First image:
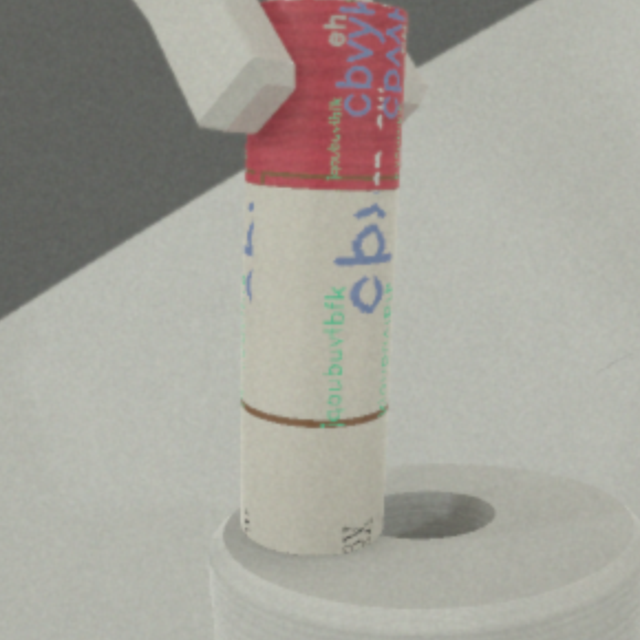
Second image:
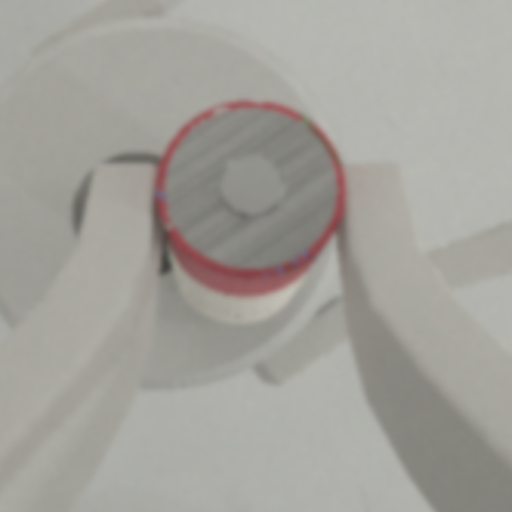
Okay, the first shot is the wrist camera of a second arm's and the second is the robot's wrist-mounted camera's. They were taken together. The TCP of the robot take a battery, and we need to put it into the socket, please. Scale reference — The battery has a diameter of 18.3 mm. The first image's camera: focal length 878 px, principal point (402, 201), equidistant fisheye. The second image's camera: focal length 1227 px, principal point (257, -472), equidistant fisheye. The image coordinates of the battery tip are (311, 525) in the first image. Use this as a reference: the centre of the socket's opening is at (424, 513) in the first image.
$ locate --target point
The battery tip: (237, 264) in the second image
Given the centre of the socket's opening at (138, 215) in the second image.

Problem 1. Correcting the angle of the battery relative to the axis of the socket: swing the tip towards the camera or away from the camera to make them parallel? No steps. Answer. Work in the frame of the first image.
Towards
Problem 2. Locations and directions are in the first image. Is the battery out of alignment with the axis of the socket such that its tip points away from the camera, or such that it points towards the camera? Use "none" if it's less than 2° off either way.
Away
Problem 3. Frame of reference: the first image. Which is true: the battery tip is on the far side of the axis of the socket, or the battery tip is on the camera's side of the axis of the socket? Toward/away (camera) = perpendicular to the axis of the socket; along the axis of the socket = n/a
Camera's side
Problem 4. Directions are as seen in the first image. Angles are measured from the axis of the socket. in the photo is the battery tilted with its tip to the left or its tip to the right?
left
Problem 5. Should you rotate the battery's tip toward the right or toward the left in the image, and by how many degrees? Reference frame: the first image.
Toward the right, 4°
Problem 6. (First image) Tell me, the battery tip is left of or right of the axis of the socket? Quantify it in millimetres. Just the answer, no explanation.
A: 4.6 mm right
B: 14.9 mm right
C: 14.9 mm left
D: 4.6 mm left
C
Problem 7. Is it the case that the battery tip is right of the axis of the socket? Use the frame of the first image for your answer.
No
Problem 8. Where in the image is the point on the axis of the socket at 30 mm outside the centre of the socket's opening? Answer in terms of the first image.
(419, 297)
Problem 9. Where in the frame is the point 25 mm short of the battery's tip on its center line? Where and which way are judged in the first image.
(316, 340)
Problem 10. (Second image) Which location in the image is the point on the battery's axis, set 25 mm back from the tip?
(241, 241)
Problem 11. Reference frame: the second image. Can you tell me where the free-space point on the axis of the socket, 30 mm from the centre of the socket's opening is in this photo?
(117, 204)
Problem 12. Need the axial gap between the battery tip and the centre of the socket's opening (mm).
1.1
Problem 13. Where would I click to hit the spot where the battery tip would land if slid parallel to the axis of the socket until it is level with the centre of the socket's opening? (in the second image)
(237, 264)
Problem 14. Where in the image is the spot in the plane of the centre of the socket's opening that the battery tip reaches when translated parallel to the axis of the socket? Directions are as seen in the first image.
(312, 533)
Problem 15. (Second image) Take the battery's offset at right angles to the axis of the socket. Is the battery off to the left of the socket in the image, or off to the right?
It's off to the right.
